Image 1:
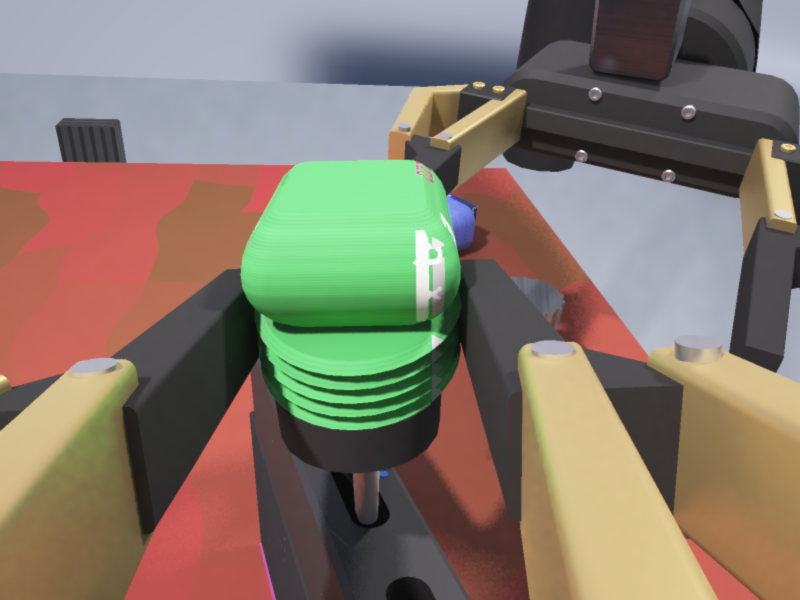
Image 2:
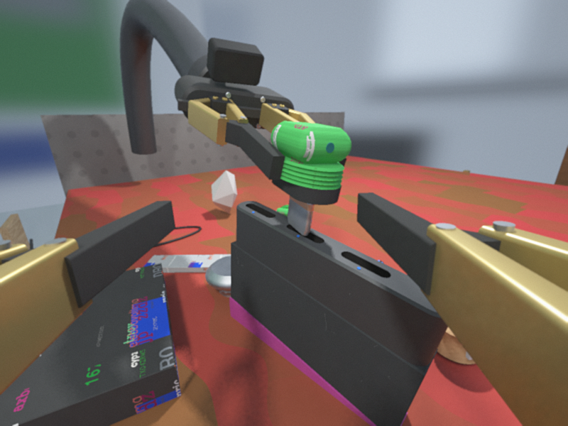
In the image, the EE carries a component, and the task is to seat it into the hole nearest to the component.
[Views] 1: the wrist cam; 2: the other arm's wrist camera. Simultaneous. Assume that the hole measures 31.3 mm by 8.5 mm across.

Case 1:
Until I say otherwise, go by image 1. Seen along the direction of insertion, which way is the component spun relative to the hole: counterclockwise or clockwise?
It's spun clockwise.
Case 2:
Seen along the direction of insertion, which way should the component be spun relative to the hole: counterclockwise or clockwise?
It should be spun counterclockwise.
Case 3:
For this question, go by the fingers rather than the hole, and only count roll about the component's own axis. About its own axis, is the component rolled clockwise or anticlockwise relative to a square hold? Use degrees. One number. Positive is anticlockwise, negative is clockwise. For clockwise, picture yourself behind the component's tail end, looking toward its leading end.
-0.3
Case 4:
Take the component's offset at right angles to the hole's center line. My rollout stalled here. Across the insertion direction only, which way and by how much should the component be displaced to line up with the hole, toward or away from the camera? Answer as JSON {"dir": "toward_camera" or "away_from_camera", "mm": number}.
{"dir": "away_from_camera", "mm": 4.4}
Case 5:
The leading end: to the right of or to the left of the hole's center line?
right
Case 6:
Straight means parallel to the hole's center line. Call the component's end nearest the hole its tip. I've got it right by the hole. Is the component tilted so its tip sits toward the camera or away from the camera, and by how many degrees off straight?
Tip away from the camera, 2.6°
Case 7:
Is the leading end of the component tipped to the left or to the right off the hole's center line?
right
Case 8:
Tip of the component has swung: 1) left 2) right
2
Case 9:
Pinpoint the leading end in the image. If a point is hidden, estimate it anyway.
x=369, y=485
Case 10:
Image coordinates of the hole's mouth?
x=354, y=481
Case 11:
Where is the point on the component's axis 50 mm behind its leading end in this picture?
x=359, y=279
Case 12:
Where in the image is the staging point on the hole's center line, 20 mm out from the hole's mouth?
x=353, y=407
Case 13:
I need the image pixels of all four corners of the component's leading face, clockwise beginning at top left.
x=363, y=453, x=379, y=452, x=377, y=523, x=357, y=523
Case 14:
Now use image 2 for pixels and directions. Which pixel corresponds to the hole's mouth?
x=304, y=233
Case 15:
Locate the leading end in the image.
x=297, y=228
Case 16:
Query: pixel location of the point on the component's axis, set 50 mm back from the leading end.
x=307, y=155
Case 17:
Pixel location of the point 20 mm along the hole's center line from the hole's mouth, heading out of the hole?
x=308, y=206
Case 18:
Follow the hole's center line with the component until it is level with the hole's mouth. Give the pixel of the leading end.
x=297, y=231
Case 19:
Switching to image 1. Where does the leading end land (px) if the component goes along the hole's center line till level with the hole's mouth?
x=369, y=493
